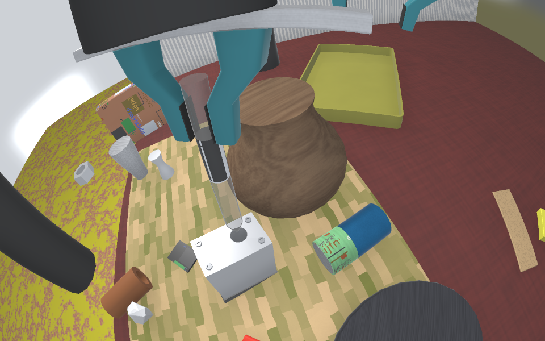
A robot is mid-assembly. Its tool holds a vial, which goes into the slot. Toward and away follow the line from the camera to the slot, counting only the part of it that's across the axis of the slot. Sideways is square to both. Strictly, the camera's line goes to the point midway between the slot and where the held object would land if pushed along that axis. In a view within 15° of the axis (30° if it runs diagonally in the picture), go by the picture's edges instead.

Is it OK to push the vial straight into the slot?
Yes. It's lined up and straight, so slide it straight in.

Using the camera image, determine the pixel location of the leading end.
(236, 229)

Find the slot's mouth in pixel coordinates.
(238, 234)

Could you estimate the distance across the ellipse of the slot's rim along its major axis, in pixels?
17 px

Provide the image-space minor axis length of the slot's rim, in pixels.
15 px

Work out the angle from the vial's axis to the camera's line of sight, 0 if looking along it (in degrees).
33.6°

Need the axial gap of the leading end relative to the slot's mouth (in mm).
6.8 mm

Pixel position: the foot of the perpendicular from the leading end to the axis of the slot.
(236, 229)

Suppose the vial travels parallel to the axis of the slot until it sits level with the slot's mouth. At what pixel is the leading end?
(238, 234)

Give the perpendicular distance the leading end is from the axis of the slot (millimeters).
0.1 mm
